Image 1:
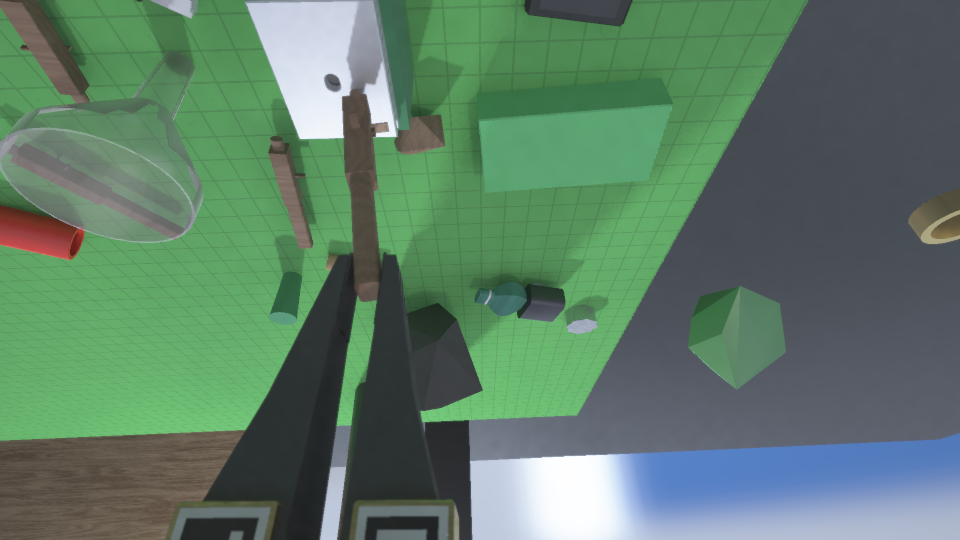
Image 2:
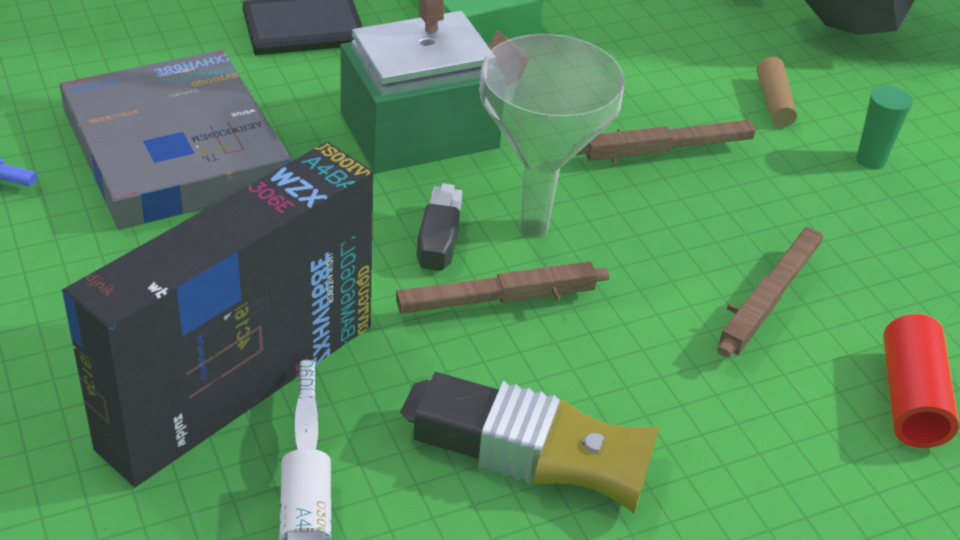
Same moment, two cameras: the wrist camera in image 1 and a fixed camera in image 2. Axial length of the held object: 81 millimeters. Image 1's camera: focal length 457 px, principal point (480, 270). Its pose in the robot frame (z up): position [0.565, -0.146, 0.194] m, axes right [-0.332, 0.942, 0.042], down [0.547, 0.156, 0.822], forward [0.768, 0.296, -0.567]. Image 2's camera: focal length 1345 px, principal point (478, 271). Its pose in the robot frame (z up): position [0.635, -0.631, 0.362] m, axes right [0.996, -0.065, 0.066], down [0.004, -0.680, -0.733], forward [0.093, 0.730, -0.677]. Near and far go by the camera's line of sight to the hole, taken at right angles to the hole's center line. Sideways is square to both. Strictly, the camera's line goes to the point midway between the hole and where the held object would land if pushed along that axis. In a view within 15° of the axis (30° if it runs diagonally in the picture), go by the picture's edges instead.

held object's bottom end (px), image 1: (355, 95)
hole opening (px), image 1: (332, 83)
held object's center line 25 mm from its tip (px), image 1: (359, 142)
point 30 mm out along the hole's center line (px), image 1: (318, 142)
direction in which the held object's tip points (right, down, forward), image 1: [-0.19, -0.81, 0.56]
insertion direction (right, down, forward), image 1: [-0.04, -0.82, 0.57]
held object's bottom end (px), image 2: (431, 30)
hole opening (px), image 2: (427, 41)
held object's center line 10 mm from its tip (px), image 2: (431, 8)
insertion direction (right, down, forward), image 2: [-0.07, 0.73, 0.68]
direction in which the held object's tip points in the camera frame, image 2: [0.00, 0.82, 0.57]
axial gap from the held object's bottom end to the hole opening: 0.4 mm
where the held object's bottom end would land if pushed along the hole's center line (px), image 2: (431, 31)
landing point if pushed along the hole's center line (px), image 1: (356, 95)
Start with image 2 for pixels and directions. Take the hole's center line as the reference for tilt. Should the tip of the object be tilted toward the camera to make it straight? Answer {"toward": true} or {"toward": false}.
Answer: {"toward": false}
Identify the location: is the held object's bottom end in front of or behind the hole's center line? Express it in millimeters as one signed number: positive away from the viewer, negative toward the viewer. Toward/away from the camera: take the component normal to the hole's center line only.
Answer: 8.1
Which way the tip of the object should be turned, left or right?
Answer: It should be turned to the left.
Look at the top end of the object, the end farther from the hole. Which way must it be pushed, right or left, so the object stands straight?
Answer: Right
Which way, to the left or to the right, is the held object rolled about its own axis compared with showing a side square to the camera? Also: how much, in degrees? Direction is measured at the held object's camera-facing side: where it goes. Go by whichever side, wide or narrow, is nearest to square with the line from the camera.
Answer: Can't tell exactly from this view: somewhere between 2° left and 30° right. A closer look or another angle would help.
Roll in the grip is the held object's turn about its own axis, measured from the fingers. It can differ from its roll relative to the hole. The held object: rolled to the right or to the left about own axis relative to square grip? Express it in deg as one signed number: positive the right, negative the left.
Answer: 0
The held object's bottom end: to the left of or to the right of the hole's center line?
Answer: right
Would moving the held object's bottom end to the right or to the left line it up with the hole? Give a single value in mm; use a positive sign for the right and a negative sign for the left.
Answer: -1.7
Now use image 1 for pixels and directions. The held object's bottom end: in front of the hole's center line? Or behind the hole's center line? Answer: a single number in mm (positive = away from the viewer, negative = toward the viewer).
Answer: 1.6
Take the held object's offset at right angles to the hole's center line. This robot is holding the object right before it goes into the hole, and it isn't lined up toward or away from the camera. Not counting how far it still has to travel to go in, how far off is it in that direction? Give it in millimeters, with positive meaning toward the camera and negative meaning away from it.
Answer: -1.6 mm
